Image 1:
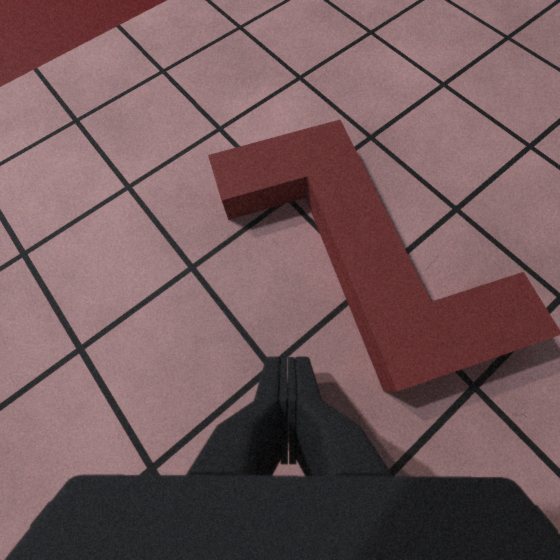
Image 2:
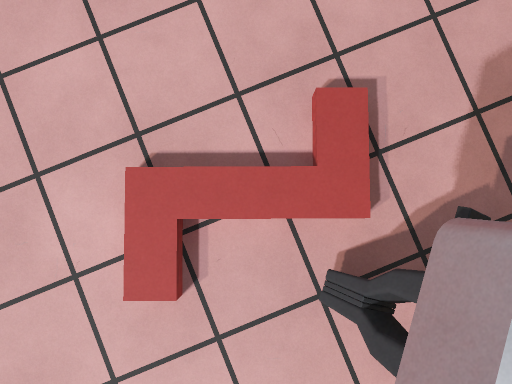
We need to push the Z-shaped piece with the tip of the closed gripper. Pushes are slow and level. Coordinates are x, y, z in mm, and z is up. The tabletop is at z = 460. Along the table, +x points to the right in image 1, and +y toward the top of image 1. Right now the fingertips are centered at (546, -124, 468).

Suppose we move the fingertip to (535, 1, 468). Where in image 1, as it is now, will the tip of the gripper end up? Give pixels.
(264, 128)

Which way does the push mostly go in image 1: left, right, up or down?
up

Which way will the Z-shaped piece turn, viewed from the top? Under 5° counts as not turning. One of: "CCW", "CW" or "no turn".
CW
